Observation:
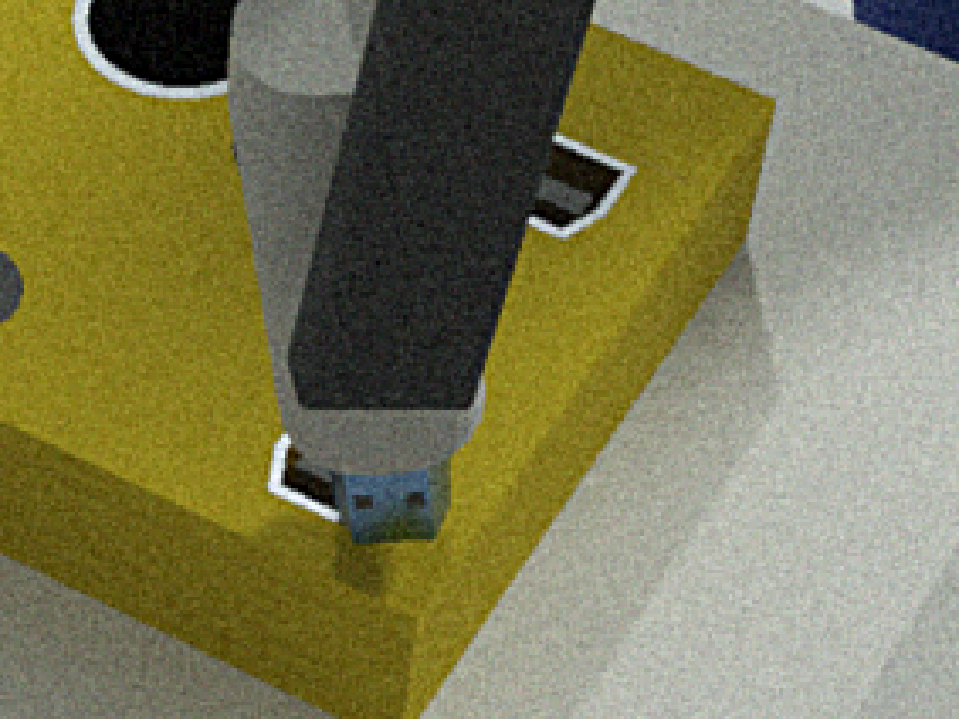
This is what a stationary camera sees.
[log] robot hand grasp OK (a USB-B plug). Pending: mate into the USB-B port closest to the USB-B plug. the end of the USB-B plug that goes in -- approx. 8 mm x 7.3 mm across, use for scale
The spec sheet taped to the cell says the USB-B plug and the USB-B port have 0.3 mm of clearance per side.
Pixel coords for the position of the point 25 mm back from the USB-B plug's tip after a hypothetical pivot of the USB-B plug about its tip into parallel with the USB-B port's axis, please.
(423, 256)
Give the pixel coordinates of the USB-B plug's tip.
(393, 499)
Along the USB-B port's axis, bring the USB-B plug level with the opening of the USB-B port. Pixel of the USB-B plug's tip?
(390, 523)
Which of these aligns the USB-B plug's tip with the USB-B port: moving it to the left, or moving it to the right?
Left
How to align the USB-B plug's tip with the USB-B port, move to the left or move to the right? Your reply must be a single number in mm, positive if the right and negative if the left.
-3.8
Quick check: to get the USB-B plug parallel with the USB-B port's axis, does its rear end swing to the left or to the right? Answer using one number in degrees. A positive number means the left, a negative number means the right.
-7
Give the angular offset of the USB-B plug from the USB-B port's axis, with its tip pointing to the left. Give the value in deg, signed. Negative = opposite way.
-7
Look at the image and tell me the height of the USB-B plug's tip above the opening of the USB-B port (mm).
2.8
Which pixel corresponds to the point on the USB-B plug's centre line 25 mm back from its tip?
(368, 294)
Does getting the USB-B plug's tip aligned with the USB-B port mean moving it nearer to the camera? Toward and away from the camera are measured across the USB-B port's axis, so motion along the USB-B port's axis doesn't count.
No
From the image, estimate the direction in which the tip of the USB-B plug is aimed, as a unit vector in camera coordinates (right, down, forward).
[0.13, 0.48, 0.87]
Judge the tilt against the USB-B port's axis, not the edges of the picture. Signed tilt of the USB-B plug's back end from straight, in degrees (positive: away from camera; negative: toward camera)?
-8°
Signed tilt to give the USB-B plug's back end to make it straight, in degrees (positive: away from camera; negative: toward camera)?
+8°
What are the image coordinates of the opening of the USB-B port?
(343, 466)
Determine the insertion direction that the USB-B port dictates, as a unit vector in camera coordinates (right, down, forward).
[-0.01, 0.58, 0.82]
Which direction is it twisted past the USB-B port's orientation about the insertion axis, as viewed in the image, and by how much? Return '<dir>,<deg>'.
counterclockwise,29
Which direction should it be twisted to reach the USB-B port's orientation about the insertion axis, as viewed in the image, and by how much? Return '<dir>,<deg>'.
clockwise,29
